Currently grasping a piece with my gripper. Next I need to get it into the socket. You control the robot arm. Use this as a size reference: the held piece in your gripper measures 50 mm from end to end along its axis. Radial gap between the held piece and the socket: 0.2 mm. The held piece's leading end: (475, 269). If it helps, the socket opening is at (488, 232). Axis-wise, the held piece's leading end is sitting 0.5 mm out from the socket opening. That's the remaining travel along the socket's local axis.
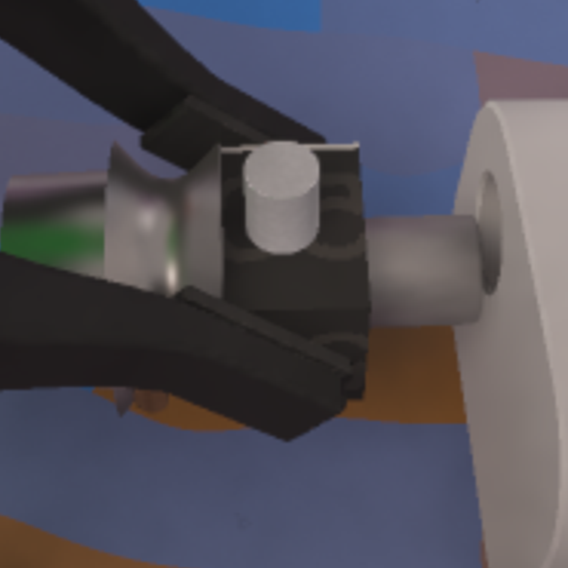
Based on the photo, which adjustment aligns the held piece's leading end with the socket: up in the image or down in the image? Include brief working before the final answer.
Tip at (475, 269), socket at (488, 232)
Gap along the axis ≈ 0.5 mm
Pushed straight in, it lands at (480, 268)
Its miss has a component of 35.9 px down in the image
Scale that way ≈ 9.27 px/mm
Offset = 35.9 / 9.27 = 3.9 mm
Answer: up

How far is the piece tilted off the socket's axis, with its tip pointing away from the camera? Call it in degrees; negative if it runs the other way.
-4

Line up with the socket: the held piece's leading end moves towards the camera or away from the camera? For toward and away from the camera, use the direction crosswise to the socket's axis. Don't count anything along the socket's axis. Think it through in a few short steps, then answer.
Tip at (475, 269), socket at (488, 232)
Gap along the axis ≈ 0.5 mm
Pushed straight in, it lands at (480, 268)
Its miss has a component of 8.7 px away from the camera
Scale that way ≈ 2.02 px/mm
Offset = 8.7 / 2.02 = 4.3 mm
Answer: towards

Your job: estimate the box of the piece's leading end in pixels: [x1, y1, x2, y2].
[468, 216, 483, 321]

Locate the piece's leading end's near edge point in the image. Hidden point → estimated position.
(483, 269)

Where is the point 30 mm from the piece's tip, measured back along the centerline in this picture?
(200, 277)

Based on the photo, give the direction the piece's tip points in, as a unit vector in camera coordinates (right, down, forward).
[1.00, -0.03, -0.05]

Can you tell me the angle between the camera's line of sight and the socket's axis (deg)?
77°

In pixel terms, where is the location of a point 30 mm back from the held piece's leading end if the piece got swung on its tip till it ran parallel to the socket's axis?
(200, 276)
